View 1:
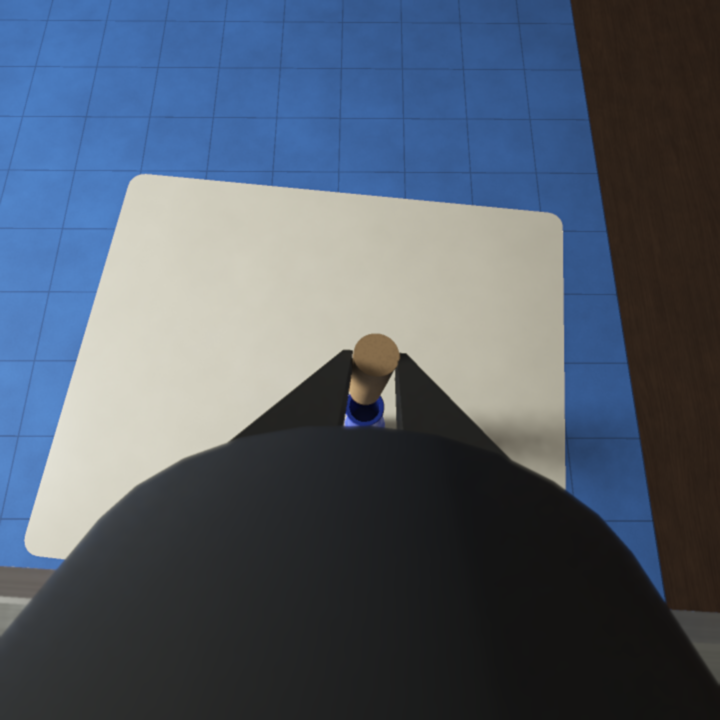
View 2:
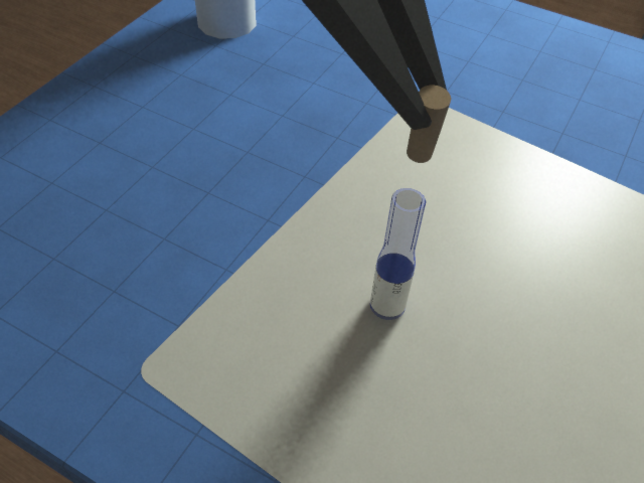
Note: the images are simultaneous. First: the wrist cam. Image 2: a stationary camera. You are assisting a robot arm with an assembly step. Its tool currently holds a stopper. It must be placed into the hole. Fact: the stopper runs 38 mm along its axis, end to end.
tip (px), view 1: (365, 388)
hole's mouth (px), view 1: (364, 406)
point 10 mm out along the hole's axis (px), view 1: (364, 402)
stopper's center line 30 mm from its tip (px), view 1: (373, 363)
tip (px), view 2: (419, 153)
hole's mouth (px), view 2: (408, 199)
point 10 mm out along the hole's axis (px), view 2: (411, 186)
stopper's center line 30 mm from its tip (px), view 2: (431, 109)
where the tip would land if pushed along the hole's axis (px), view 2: (409, 200)
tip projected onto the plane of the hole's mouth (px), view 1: (365, 405)

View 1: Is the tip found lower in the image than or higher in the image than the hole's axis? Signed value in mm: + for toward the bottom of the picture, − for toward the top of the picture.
-1

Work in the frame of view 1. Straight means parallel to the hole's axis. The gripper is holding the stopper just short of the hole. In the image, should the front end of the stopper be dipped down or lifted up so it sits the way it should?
up

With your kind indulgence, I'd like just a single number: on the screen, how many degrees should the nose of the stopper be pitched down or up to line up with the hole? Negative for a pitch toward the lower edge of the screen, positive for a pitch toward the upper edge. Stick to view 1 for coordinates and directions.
+4°

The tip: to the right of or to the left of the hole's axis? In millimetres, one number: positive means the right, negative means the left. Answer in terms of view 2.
1
